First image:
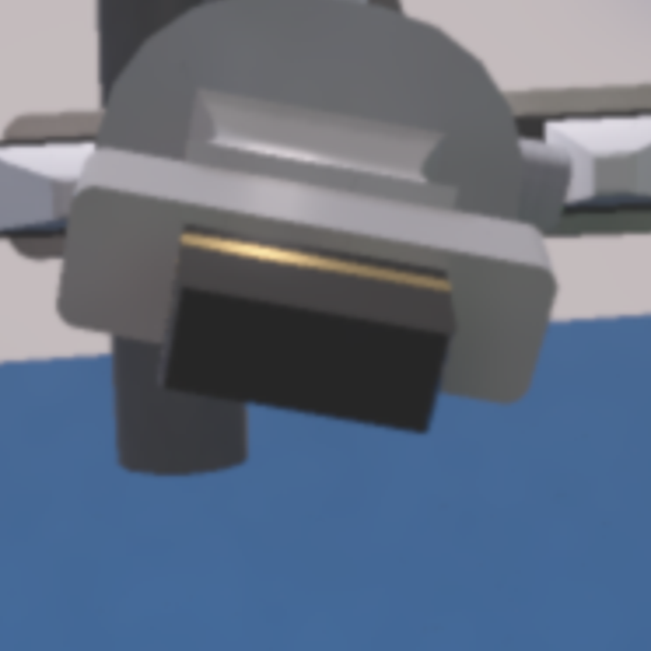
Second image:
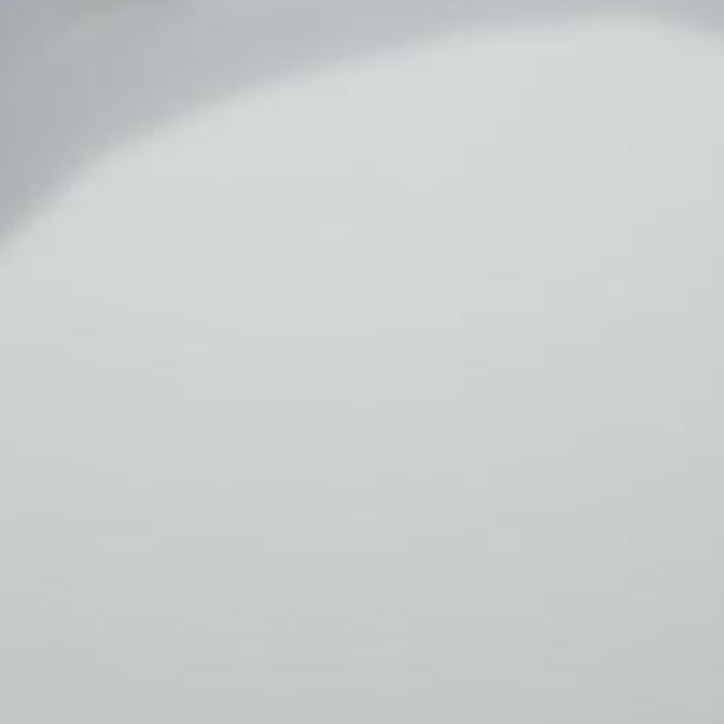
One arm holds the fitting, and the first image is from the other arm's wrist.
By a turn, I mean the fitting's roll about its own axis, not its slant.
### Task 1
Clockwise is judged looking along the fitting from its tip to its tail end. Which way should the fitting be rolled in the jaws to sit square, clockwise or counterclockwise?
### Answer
counterclockwise

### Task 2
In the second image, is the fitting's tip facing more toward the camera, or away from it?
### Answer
away

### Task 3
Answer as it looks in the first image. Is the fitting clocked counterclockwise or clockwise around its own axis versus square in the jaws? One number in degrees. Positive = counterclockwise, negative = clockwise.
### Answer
-13

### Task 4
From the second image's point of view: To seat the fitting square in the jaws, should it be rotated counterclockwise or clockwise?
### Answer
clockwise
